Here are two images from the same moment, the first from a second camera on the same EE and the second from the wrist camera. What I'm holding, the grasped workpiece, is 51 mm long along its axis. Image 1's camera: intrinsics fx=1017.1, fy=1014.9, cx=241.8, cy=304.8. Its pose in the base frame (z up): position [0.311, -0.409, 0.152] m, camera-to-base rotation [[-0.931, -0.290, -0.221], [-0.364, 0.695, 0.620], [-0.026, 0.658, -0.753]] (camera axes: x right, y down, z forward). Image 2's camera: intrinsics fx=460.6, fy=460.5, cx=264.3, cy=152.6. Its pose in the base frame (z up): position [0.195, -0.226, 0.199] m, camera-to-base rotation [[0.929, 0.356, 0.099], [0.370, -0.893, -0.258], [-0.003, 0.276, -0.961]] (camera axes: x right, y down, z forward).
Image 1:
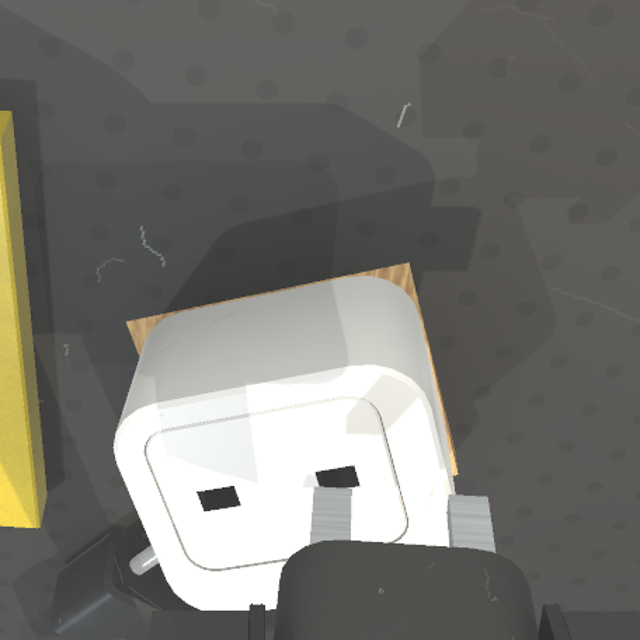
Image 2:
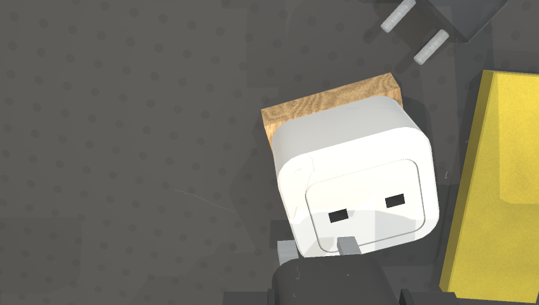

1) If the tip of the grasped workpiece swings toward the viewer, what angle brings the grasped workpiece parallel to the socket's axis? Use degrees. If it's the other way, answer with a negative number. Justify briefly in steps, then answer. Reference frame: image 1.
If it were straight, the grasped workpiece would be seen about 40° from end-on
It's seen about 42° from end-on
Its rear end leans 42 - 40 = 2° away from the viewer, so its tip points toward the viewer
So: -2

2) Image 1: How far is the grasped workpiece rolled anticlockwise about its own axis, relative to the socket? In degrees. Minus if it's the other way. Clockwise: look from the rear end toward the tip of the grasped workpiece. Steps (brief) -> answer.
Across its tip, its midline runs from [313, 493] to [486, 504]
Matched to the socket, that would run from [316, 510] to [485, 486]
So it's rolled about 15° clockwise
So: -15

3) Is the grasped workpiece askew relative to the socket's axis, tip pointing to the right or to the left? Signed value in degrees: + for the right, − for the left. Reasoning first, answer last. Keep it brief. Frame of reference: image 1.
Tip at [399, 498]
20 mm back along its center line: [402, 589]
If it were straight, that would be at [405, 587]
The difference has a component of 3.6 px to the left
At about 6.8 px/mm, that's 3.6 / 6.8 = 0.5 mm
Its rear end leans asin(0.5 / 20) = 1° that way, so its tip points to the right
So: 1

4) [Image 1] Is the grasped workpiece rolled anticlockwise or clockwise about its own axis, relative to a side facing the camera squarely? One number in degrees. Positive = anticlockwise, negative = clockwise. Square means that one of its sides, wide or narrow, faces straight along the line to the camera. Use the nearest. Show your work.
Across its tip, its midline runs from [313, 493] to [486, 504]
Square to the camera, that would run from [313, 499] to [486, 498]
So it's rolled about 5° clockwise
So: -5

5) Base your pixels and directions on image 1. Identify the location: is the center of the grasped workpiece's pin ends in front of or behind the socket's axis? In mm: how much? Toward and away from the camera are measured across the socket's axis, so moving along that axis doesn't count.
6.7 mm in front

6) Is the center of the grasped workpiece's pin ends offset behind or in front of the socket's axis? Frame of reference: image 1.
in front
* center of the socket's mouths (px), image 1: [277, 489]
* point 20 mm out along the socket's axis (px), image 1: [270, 569]
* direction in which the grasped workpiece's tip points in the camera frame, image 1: [0.11, -0.52, 0.85]
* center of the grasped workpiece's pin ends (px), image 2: [315, 242]
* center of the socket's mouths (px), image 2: [366, 208]
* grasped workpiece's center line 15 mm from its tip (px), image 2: [323, 269]
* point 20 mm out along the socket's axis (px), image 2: [381, 241]
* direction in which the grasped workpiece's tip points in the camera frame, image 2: [-0.08, -0.44, 0.90]
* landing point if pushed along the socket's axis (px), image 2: [311, 226]
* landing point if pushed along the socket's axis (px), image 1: [396, 461]
